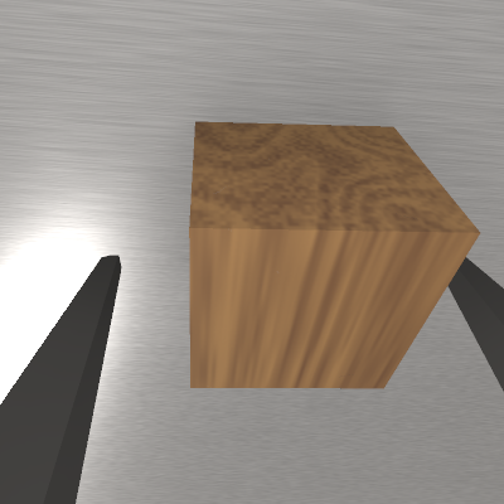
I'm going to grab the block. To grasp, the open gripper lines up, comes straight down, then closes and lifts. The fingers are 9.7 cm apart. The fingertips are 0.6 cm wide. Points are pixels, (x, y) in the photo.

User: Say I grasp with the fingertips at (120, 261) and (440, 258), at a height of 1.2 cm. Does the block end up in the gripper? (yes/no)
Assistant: yes
